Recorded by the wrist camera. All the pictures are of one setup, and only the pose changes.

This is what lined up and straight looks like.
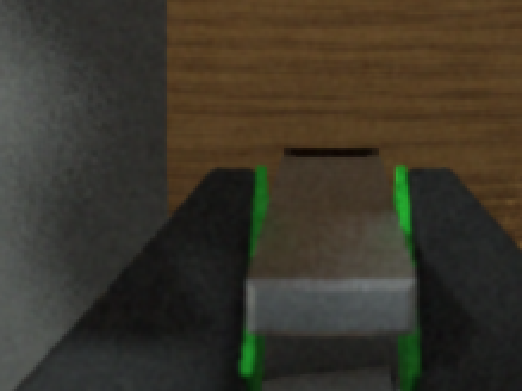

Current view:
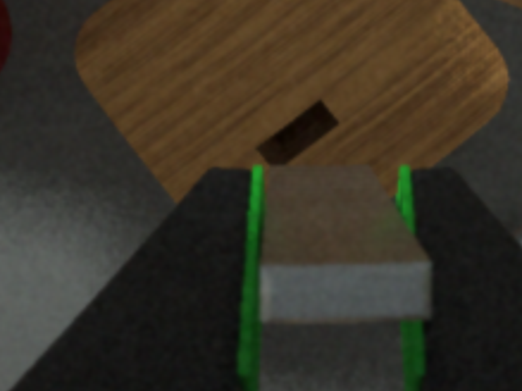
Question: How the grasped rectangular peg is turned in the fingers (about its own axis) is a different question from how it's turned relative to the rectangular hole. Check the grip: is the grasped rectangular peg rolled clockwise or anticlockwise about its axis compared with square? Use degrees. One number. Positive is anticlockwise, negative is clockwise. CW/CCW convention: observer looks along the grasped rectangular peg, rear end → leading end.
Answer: 0

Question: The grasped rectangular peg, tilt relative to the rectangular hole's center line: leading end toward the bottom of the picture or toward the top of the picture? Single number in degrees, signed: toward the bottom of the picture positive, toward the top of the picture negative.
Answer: 2

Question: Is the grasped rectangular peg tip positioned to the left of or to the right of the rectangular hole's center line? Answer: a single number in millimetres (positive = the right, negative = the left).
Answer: 4.4
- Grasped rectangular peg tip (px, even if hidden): (319, 182)
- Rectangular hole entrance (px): (297, 136)
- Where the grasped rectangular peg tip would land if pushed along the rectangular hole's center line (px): (322, 148)

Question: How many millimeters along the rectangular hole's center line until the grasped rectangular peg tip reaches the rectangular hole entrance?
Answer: Hard to tell from nearly end-on: roughly 15 to 33 mm. A side view would help.

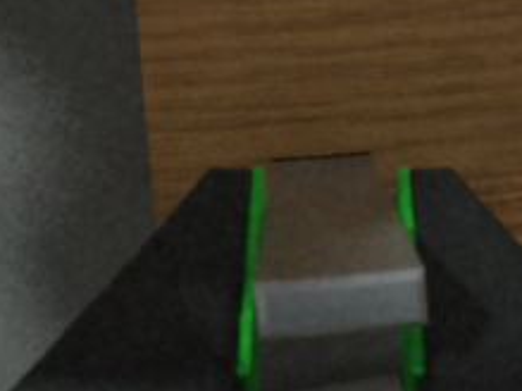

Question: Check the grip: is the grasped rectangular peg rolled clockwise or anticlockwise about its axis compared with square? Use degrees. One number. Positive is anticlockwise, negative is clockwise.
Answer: 5

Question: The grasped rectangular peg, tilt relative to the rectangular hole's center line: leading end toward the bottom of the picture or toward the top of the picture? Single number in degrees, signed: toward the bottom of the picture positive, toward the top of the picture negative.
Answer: 0

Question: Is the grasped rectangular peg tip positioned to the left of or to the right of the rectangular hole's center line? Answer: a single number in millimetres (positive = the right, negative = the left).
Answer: 0.0
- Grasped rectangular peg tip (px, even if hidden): (322, 175)
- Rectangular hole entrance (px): (322, 173)
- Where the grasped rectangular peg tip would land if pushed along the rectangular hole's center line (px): (322, 174)

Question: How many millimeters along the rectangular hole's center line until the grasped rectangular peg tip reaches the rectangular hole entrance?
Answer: Hard to tell from nearly end-on: roughly 0 to 4 mm. A side view would help.

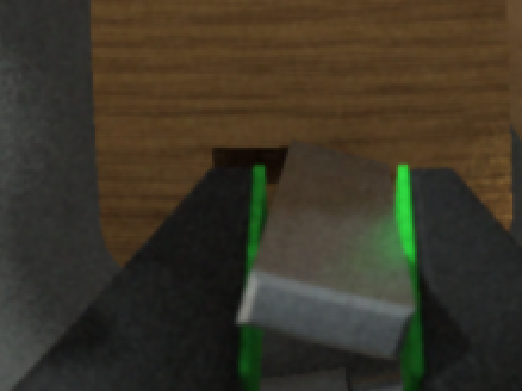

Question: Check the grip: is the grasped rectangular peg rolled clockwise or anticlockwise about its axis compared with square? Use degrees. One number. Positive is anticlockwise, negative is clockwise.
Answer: -15

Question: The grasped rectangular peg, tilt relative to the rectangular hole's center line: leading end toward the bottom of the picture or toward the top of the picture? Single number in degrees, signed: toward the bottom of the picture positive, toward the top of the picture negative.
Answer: -2

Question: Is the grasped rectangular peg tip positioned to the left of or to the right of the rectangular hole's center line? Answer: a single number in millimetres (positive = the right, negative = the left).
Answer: 11.0
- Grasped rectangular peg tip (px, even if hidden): (335, 167)
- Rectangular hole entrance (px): (261, 165)
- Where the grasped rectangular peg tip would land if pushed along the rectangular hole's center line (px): (335, 164)

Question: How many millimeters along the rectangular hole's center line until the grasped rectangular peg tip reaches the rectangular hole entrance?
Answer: Hard to tell from nearly end-on: roughly 0 to 6 mm. A side view would help.

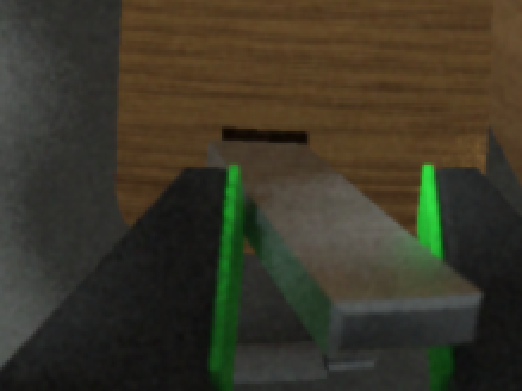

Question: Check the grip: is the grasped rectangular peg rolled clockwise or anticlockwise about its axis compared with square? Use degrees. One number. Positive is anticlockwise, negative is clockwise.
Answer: -7

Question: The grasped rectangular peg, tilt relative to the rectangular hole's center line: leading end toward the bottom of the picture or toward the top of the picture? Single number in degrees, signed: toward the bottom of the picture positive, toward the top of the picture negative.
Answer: -5

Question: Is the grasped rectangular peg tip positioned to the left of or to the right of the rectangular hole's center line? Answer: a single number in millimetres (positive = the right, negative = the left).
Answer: 0.0
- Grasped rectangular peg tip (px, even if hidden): (254, 158)
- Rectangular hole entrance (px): (264, 146)
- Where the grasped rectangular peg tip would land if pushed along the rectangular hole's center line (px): (264, 134)

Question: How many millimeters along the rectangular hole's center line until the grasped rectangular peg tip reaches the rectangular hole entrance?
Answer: Hard to tell from nearly end-on: roughly 8 to 24 mm. A side view would help.

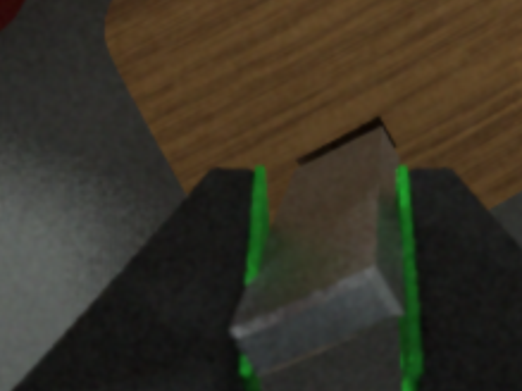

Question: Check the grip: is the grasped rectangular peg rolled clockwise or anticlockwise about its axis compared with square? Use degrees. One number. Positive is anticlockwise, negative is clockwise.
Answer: 29

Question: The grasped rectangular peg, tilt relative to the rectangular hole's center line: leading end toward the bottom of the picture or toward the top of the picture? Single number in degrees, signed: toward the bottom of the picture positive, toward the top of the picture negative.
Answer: -3

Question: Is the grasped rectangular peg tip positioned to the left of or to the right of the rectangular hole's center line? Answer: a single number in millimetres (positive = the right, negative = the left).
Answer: -0.1
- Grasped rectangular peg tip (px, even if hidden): (346, 162)
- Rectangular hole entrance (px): (346, 153)
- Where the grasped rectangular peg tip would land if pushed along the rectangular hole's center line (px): (345, 153)

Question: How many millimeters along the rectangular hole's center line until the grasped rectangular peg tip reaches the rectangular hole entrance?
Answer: Hard to tell from nearly end-on: roughly 0 to 11 mm. A side view would help.

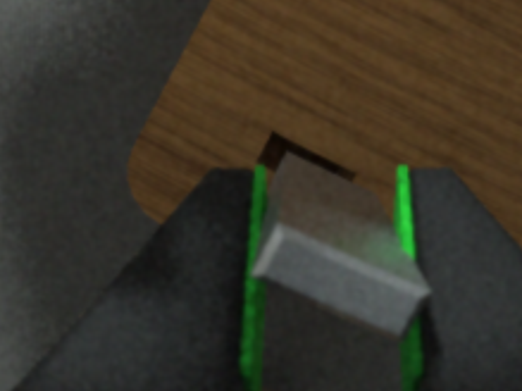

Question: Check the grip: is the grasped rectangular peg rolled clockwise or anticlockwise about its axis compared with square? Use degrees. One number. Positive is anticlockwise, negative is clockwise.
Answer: -26

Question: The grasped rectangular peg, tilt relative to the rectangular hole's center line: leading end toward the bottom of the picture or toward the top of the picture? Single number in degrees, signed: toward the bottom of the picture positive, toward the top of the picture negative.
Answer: 3

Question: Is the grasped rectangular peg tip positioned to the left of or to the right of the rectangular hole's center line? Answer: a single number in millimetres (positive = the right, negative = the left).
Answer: 2.6
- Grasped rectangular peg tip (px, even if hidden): (323, 187)
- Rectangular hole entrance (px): (306, 168)
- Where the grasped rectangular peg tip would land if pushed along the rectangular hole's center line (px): (322, 177)

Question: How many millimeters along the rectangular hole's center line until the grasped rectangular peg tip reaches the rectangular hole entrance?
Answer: Hard to tell from nearly end-on: roughly 0 to 12 mm. A side view would help.

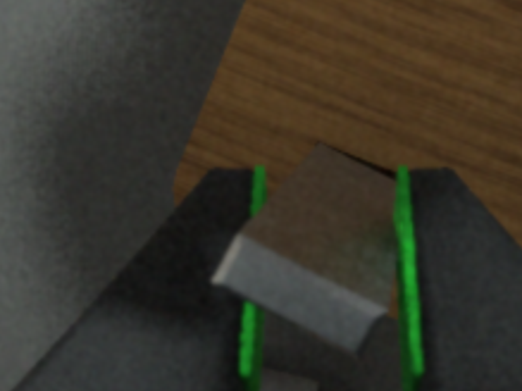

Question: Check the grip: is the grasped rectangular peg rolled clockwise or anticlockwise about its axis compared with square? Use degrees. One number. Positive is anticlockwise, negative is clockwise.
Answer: -27

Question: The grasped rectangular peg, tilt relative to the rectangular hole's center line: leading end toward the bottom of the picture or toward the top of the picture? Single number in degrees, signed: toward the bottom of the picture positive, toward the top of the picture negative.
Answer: 1

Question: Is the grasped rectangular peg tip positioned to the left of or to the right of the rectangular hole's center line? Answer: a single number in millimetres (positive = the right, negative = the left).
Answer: 0.0
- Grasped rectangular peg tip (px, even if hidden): (355, 179)
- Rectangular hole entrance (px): (355, 175)
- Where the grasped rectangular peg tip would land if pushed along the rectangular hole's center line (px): (355, 175)

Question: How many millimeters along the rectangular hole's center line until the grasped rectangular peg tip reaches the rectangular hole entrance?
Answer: Hard to tell from nearly end-on: roughly 0 to 7 mm. A side view would help.
